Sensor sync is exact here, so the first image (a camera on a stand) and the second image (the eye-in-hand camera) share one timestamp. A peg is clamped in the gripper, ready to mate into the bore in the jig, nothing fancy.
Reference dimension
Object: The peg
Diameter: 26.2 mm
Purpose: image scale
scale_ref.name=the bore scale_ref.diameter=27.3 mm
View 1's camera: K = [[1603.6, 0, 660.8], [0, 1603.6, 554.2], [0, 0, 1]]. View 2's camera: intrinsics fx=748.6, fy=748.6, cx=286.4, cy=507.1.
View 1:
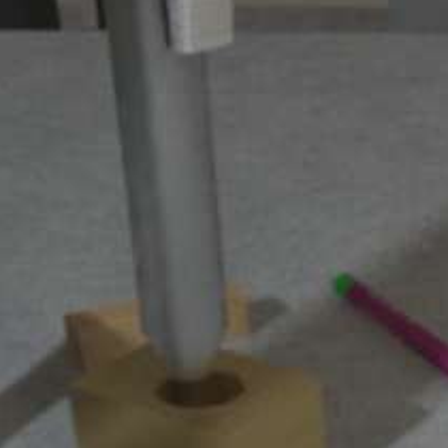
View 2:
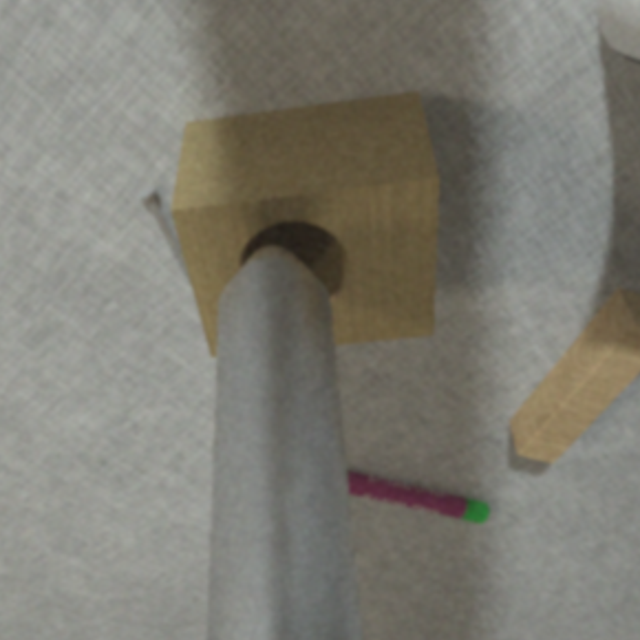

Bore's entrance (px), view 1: (200, 387)
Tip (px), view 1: (190, 372)
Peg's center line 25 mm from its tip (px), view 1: (182, 297)
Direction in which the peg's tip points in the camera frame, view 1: [-0.05, 0.87, 0.49]
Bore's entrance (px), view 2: (293, 270)
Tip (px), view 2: (273, 267)
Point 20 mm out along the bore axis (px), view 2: (294, 319)
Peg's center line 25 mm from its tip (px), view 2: (275, 338)
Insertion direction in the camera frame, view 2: [0.00, -0.79, 0.61]
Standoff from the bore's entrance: 9.8 mm
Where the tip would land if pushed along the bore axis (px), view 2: (273, 244)
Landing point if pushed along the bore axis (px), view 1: (193, 400)
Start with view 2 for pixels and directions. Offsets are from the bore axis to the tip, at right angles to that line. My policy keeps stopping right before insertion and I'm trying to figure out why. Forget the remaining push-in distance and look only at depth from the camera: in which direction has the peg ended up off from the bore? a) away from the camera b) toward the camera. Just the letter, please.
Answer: b
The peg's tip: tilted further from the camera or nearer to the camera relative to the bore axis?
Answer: Nearer
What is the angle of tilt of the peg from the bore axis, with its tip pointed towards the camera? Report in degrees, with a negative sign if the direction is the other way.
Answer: +2
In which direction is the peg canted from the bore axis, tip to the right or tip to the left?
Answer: Left
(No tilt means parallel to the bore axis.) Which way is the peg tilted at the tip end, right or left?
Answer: Left
